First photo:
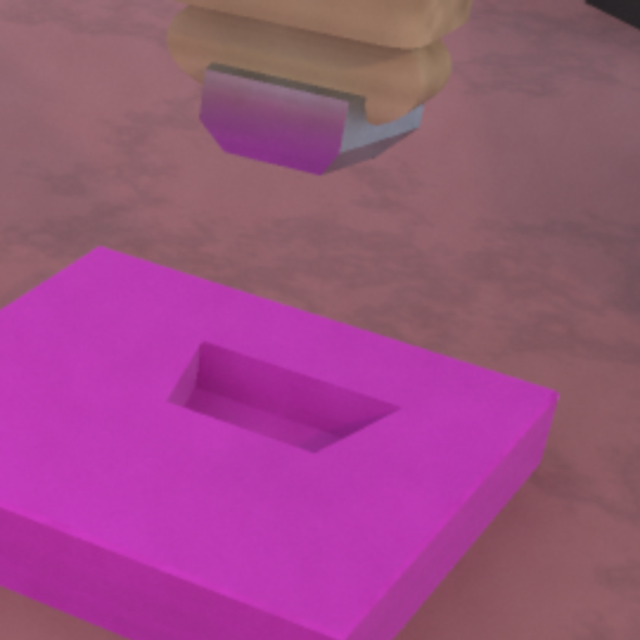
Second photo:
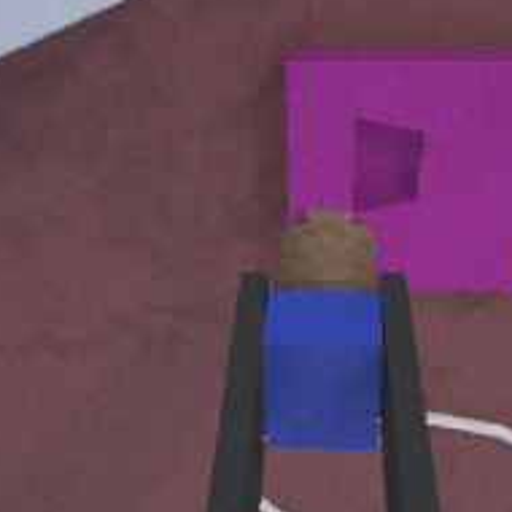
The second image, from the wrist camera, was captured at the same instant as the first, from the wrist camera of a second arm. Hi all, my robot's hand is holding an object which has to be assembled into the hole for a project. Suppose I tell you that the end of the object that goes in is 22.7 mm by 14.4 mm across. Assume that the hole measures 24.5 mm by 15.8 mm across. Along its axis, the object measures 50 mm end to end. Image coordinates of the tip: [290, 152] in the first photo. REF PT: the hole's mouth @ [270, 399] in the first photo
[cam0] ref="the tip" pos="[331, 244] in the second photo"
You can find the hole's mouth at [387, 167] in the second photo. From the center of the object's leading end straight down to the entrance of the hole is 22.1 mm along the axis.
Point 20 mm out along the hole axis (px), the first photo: [302, 228]
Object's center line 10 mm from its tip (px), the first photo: [305, 61]
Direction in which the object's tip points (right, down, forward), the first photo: [-0.05, 0.85, 0.52]
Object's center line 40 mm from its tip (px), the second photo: [323, 362]
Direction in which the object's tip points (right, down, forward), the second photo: [0.04, -0.61, 0.79]
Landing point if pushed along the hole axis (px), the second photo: [330, 197]
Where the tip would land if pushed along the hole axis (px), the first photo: [257, 335]

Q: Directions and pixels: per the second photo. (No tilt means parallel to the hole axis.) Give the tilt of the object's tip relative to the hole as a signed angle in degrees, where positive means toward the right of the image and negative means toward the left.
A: +2°

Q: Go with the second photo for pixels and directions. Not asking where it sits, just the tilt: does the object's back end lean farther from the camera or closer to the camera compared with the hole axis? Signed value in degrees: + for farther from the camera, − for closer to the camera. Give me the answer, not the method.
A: 2

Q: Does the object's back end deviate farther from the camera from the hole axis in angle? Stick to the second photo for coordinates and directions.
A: Yes

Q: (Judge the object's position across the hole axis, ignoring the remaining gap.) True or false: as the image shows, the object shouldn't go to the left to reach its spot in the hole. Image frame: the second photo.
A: True

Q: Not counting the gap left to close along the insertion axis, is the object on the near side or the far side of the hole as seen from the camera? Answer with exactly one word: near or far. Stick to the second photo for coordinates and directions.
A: far
